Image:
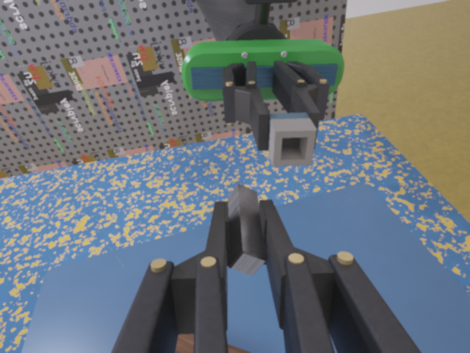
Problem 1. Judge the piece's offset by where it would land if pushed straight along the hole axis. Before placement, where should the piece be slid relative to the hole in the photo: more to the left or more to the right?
It should be slid more to the right.
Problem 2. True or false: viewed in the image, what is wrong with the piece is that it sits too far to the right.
False
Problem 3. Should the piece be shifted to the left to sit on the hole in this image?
No
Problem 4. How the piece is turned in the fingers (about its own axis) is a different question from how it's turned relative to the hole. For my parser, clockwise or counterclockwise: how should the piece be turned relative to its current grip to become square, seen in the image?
counterclockwise
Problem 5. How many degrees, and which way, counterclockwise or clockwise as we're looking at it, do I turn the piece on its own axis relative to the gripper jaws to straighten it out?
30 degrees counterclockwise
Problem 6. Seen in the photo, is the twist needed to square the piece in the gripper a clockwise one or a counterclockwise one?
It's a counterclockwise twist.
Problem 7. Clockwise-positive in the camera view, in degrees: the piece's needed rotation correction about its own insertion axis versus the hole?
-30°
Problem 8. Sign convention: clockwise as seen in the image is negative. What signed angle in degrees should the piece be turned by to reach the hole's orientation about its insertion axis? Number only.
30
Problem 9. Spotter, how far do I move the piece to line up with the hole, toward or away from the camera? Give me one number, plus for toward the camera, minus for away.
+13.3 mm
